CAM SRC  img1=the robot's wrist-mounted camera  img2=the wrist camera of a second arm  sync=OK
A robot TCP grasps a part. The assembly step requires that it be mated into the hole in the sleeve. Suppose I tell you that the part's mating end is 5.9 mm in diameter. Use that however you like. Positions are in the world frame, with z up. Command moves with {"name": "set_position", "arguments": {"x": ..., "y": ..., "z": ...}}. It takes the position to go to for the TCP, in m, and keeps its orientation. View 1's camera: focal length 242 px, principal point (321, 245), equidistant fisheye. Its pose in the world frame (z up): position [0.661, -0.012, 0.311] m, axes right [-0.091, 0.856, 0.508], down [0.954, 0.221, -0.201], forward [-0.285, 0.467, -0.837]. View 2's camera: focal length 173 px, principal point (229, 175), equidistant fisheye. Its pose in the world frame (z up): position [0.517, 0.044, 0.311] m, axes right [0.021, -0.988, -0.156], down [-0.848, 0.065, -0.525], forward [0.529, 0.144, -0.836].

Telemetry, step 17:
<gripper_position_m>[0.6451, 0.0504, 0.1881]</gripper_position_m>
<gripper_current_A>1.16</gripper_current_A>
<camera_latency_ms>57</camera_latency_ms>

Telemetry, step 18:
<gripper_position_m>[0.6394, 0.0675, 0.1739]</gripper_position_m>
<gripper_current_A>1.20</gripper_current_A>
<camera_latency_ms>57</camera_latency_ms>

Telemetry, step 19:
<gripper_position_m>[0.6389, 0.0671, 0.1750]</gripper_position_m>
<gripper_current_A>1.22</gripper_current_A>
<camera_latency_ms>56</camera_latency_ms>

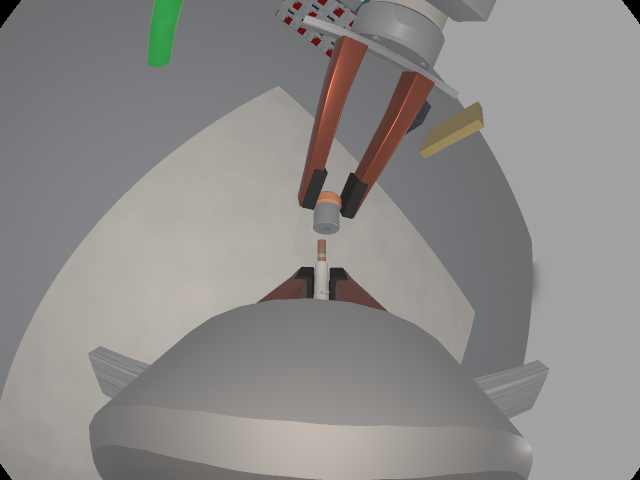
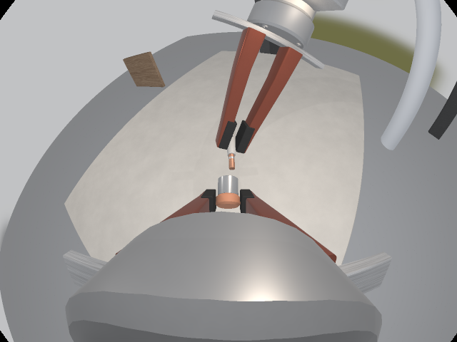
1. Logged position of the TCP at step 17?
[0.6451, 0.0504, 0.1881]
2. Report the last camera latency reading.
56 ms
